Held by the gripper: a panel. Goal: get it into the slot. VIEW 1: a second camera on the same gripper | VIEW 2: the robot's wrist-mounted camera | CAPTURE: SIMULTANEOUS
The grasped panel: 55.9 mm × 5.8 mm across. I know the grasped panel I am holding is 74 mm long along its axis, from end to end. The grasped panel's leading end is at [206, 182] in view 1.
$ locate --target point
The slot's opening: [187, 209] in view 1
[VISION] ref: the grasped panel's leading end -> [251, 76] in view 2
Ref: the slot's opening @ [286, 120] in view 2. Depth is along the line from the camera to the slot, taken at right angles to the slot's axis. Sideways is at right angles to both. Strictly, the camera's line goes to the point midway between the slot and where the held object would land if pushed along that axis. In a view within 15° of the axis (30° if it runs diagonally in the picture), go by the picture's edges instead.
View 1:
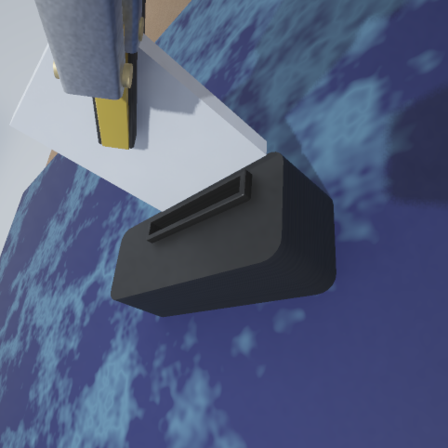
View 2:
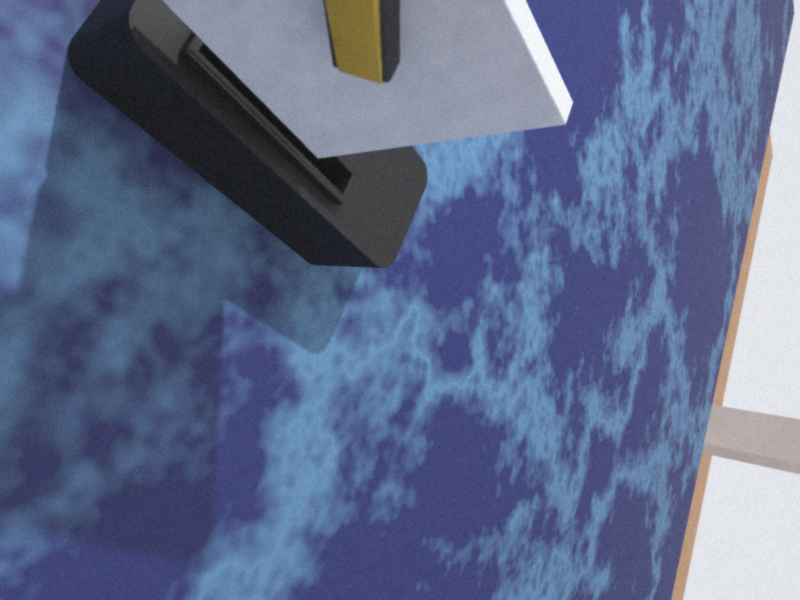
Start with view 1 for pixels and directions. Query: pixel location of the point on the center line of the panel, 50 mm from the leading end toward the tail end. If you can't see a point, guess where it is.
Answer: [104, 112]

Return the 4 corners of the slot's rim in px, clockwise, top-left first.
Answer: [150, 222], [240, 175], [238, 191], [148, 235]

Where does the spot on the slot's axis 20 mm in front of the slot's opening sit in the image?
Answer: [154, 189]

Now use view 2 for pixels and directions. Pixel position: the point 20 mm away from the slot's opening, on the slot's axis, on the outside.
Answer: [335, 110]

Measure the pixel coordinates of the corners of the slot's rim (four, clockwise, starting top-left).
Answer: [213, 27], [353, 174], [343, 194], [198, 50]

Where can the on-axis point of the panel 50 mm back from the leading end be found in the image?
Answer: [403, 30]

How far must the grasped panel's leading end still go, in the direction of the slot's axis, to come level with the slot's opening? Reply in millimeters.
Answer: 7 mm

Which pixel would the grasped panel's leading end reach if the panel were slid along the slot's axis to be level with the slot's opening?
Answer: [235, 81]

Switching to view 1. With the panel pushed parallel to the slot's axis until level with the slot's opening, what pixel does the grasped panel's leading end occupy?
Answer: [217, 189]

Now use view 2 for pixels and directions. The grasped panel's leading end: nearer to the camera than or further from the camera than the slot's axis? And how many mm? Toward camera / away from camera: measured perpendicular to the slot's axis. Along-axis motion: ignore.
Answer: Nearer, 12 mm

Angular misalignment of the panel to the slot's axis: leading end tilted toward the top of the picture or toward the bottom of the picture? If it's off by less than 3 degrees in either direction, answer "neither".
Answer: neither

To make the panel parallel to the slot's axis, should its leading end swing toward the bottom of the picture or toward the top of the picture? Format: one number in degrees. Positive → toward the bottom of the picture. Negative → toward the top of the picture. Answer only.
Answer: 0.0

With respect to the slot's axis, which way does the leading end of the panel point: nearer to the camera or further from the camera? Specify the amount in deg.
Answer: 0.0 degrees

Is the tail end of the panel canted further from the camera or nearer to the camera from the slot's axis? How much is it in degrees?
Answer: 0.0 degrees

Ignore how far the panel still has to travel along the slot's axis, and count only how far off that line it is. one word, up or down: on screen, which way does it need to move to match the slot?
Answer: down

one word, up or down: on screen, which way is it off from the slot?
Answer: up
